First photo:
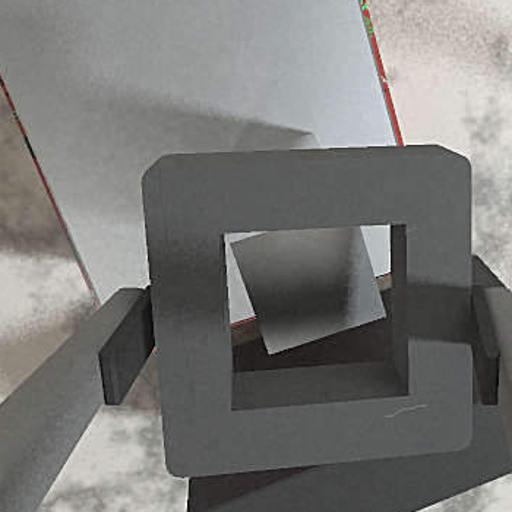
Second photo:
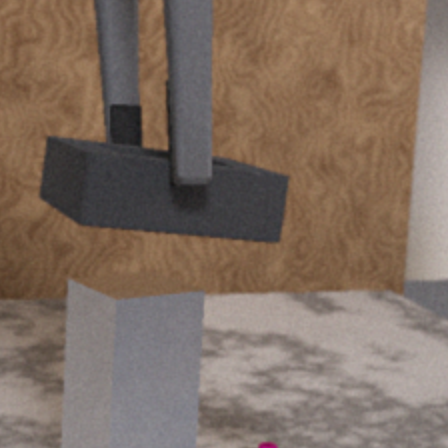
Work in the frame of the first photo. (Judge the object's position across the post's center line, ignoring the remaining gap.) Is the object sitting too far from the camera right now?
No

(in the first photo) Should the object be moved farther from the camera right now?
Yes

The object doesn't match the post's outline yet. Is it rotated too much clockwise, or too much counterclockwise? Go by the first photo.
It's rotated too much clockwise.

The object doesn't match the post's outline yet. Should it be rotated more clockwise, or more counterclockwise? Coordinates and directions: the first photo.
It should be rotated more counterclockwise.

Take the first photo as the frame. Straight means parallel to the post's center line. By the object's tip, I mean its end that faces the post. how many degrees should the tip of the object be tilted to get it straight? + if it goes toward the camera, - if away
+6°

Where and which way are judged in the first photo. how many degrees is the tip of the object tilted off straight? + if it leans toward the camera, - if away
-6°
